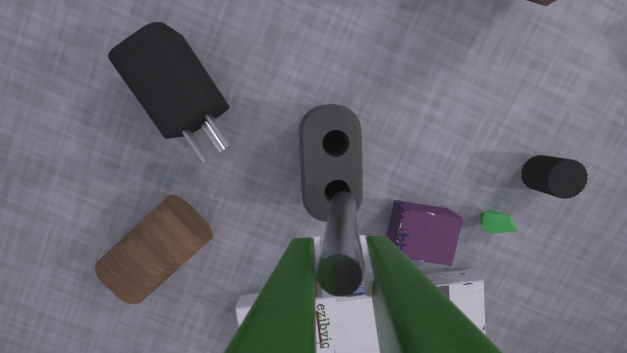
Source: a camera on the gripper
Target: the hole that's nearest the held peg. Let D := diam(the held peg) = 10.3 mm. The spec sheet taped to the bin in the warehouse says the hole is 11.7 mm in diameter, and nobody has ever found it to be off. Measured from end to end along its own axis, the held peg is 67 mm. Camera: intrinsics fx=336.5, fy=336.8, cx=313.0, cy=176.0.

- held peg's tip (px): (343, 203)
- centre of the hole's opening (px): (337, 192)
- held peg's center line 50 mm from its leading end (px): (340, 247)
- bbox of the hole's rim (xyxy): [324, 179, 350, 205]
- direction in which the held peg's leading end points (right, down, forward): [0.10, -0.16, 0.98]
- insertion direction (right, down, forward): [-0.01, -0.17, 0.99]
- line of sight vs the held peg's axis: 14°
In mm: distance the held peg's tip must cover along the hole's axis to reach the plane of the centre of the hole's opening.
Can't tell exactly when looking along the axis: probably 4 to 20 mm. A side view would help.
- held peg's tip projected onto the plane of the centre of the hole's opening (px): (341, 198)
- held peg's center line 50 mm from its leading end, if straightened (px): (360, 248)
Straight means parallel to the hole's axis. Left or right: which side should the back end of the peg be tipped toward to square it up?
Right
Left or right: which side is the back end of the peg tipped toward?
Left
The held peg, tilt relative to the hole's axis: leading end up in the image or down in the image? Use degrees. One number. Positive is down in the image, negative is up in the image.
0
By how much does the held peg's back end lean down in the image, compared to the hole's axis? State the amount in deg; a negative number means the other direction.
0
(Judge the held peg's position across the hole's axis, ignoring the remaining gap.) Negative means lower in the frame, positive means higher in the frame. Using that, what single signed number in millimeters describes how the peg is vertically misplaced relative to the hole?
-3 mm
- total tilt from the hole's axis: 6°
